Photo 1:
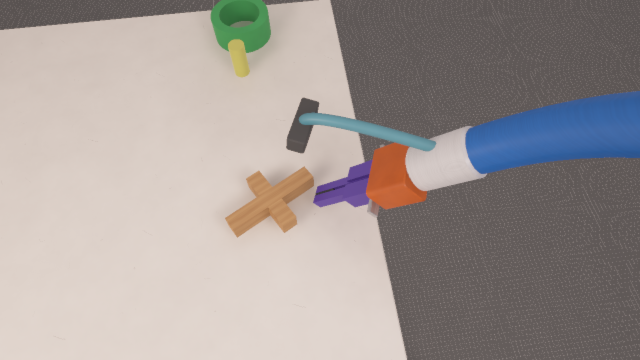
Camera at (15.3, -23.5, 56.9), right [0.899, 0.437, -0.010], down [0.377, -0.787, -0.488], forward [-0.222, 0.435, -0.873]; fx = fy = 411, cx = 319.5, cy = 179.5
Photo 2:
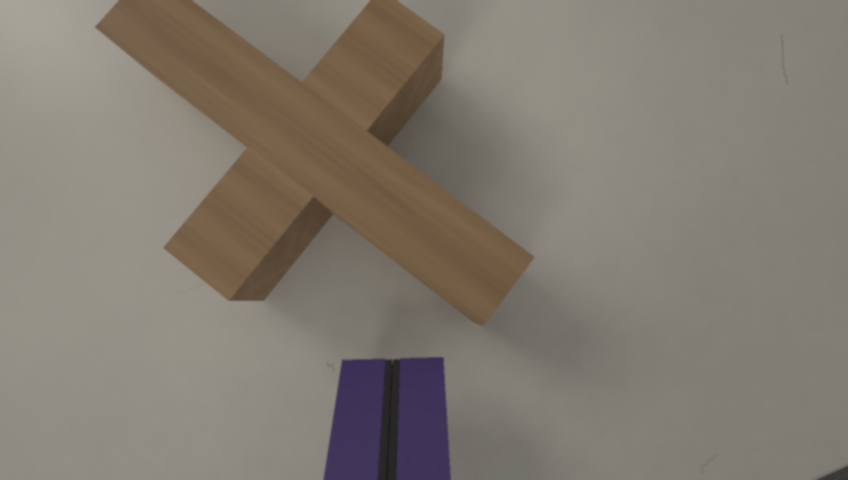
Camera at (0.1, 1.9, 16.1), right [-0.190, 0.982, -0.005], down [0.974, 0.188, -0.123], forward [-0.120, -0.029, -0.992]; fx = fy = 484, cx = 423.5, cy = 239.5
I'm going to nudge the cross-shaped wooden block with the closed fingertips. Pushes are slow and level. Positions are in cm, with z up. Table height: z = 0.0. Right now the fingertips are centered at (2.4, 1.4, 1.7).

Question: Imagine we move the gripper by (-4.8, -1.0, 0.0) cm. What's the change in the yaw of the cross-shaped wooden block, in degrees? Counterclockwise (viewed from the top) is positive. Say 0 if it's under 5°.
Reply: 19

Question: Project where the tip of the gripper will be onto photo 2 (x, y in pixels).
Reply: (394, 209)
